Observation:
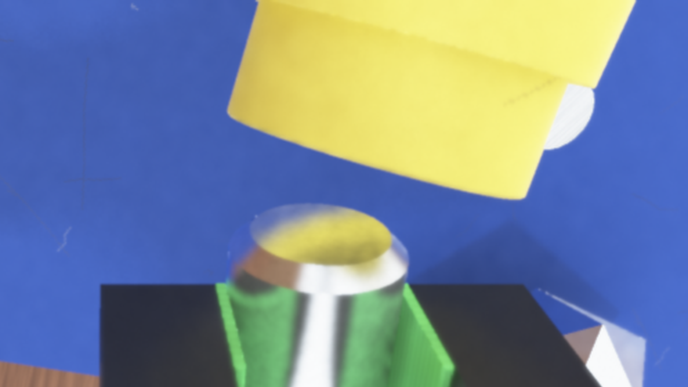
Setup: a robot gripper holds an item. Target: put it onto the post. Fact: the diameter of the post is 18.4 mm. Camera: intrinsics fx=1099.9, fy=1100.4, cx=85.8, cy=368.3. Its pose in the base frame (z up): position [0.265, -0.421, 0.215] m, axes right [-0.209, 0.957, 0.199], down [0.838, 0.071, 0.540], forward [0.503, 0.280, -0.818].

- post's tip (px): (320, 233)
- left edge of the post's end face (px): (250, 225)
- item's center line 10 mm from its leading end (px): (406, 51)
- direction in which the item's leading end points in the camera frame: [-0.25, 0.92, 0.32]
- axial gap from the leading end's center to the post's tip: 8.5 mm
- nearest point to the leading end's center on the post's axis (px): (330, 155)
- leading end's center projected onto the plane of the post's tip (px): (360, 231)
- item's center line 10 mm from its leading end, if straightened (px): (387, 53)
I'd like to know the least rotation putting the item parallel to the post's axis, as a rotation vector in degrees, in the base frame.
[-2, 10, 17]
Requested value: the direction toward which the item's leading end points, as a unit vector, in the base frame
[0.98, -0.08, 0.19]
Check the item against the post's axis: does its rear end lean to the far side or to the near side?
far side
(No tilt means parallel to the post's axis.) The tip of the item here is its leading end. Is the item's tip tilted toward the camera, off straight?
Yes.
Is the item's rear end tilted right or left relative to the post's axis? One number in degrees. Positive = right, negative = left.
10
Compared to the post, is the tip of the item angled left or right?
Left.
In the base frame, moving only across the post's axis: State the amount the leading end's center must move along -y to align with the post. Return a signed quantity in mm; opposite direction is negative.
4.1
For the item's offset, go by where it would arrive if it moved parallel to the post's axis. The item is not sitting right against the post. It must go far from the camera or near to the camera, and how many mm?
Near to the camera, by 1.4 mm.
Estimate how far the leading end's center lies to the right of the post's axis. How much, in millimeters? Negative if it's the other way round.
4.0
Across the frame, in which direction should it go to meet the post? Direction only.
left
